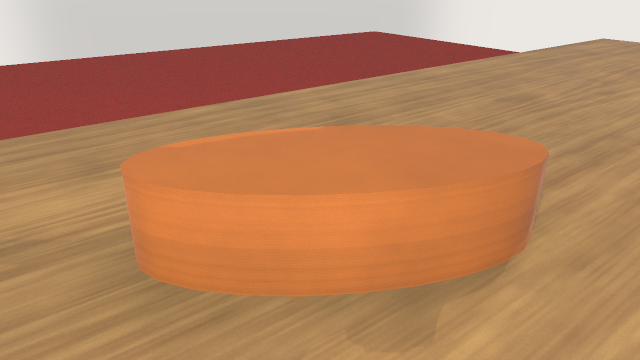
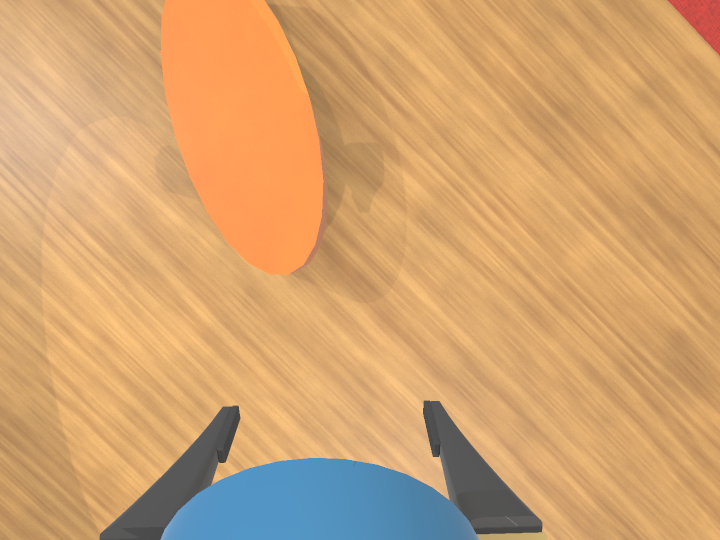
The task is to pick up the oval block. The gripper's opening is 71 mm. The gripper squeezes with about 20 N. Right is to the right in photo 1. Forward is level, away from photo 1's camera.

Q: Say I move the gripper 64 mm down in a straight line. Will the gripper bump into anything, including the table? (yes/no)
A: no
